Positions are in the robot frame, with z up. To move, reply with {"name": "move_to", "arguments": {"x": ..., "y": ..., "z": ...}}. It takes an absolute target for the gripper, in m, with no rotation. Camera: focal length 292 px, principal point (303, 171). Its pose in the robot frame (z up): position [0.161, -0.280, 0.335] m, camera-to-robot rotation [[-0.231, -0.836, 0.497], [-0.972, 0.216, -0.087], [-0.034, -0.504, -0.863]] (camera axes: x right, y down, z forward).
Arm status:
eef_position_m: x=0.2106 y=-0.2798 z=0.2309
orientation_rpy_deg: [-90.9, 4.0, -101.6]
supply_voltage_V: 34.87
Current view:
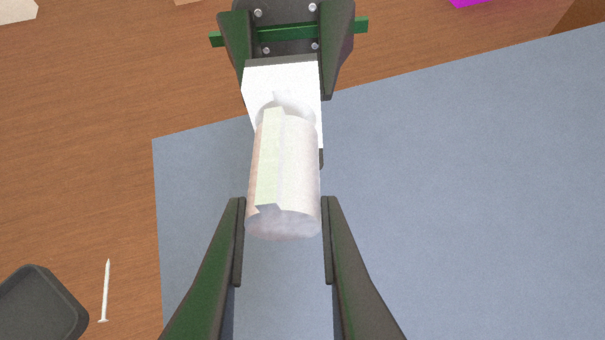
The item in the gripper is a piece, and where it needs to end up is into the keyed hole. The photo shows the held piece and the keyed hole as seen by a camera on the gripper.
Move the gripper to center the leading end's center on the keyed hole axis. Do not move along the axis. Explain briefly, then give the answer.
Now at x=0.2106 y=-0.2798 z=0.2309
Move by x=-0.0001 y=0.0003 z=-0.0023
x: 0.2106 - 0.0001 = 0.2105
y: -0.2798 + 0.0003 = -0.2795
z: 0.2309 - 0.0023 = 0.2286
Final answer: {"name": "move_to", "arguments": {"x": 0.2105, "y": -0.2795, "z": 0.2286}}
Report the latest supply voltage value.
34.87 V
